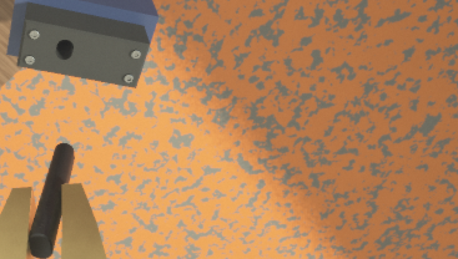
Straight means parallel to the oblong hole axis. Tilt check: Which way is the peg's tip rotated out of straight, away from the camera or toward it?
The tip is rotated 3° away from the camera.
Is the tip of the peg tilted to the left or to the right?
The tip is tilted to the right.
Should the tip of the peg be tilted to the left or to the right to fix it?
The tip should be tilted to the left.
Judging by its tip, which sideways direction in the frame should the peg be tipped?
Left
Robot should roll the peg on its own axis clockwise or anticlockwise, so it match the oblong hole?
clockwise
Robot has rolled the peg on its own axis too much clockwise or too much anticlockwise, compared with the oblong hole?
anticlockwise
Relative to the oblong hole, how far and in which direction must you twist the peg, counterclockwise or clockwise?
Twist it 17° clockwise.
